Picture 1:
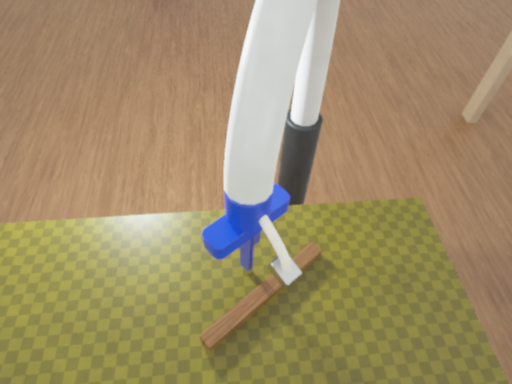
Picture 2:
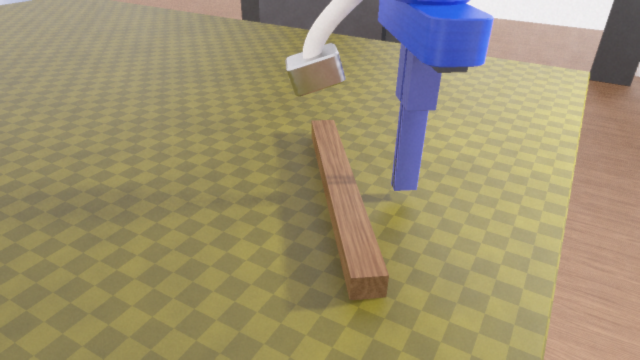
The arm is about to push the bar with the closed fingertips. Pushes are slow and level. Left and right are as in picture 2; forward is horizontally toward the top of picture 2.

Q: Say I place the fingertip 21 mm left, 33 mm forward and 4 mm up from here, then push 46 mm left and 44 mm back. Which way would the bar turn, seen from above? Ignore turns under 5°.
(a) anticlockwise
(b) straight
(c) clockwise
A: b
